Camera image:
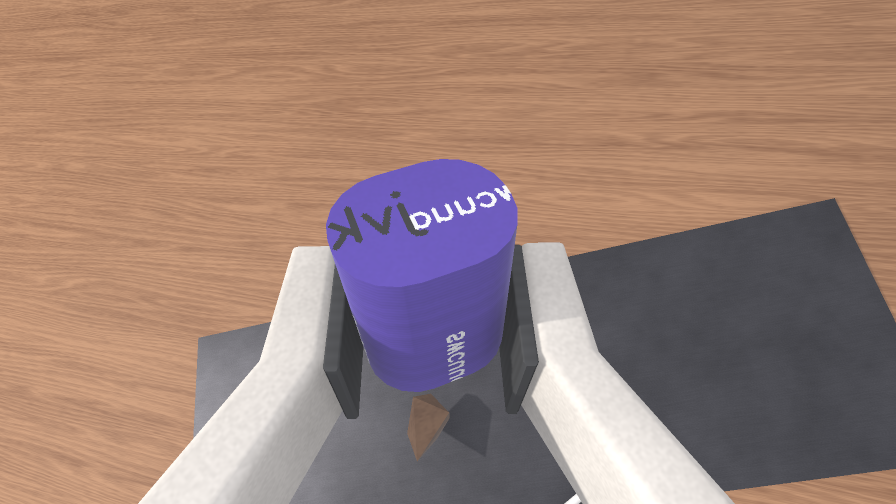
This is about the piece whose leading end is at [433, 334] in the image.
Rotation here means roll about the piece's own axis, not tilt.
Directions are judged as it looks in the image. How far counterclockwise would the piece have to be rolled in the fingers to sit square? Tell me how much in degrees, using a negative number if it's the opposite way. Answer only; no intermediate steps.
-20

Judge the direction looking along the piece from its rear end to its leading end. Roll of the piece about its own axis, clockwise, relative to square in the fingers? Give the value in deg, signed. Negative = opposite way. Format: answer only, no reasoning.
-20

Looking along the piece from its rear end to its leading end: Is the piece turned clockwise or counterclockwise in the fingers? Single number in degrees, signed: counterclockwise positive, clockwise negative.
+20
